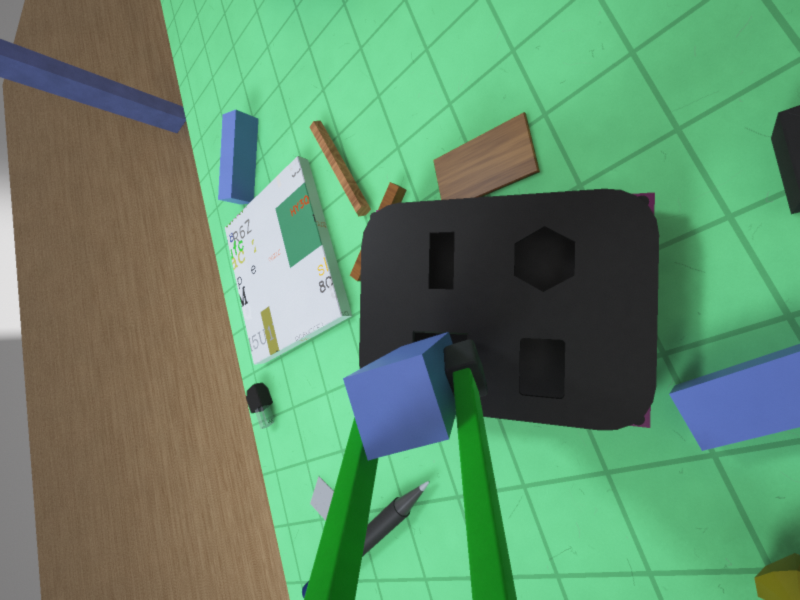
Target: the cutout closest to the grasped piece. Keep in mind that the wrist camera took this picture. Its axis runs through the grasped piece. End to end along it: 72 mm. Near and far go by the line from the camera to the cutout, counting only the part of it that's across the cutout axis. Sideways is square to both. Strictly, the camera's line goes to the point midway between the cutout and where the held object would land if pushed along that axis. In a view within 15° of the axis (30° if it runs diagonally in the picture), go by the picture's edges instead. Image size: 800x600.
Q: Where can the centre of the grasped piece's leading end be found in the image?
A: [432, 363]
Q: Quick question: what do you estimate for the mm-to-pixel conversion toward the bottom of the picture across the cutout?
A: 2.3
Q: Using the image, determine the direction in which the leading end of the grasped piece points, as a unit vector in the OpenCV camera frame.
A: [0.20, 0.00, 0.98]
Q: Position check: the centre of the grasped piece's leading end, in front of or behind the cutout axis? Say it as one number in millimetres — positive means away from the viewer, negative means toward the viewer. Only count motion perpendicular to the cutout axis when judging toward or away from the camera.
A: -0.2
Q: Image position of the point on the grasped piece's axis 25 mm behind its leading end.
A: [423, 374]
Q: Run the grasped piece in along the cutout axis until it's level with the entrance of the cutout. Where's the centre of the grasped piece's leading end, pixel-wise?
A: [439, 360]
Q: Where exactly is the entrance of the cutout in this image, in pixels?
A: [439, 360]
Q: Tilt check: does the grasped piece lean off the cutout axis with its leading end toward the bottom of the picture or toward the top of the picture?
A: Up
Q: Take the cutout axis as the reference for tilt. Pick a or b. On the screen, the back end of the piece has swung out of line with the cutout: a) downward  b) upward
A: a
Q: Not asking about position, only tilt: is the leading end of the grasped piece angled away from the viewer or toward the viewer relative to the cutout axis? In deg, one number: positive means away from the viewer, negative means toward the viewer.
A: 8
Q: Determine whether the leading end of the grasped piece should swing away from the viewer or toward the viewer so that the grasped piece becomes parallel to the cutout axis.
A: Toward
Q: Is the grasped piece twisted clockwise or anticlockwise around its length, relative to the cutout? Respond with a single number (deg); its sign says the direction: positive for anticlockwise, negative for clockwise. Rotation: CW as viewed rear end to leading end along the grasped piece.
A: 19
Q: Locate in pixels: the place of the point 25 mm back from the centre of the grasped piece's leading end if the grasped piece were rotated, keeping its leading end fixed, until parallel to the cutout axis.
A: [413, 372]
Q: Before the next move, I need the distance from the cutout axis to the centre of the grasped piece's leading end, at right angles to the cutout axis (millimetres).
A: 0.3
